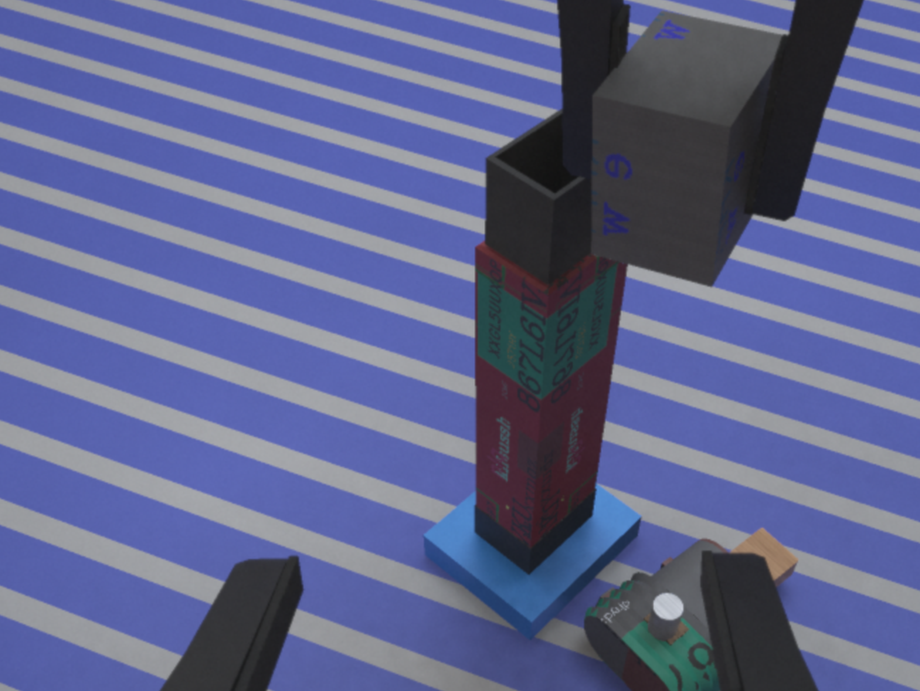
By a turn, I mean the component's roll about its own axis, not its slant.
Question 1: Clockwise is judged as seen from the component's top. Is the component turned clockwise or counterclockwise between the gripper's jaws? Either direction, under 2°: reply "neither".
Clockwise
